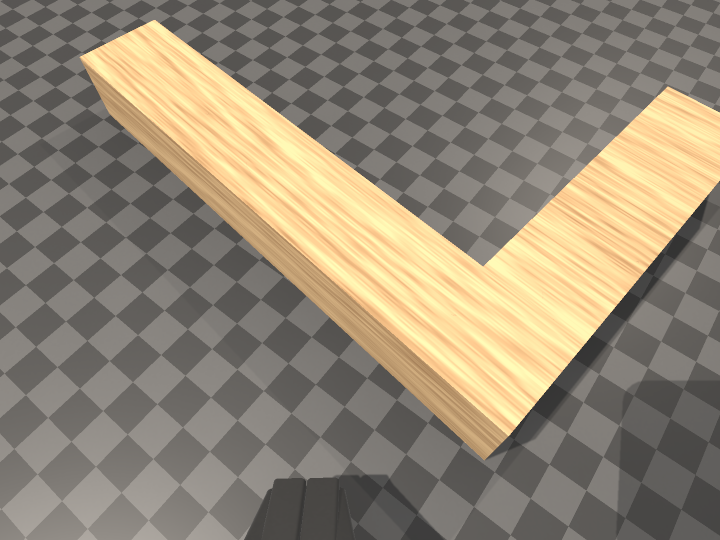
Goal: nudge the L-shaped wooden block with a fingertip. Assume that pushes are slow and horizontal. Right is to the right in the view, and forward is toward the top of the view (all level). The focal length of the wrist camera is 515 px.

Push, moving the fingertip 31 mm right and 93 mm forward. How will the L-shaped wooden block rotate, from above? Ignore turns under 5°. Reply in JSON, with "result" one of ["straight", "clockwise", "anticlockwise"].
{"result": "anticlockwise"}

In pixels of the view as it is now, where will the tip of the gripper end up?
[429, 153]
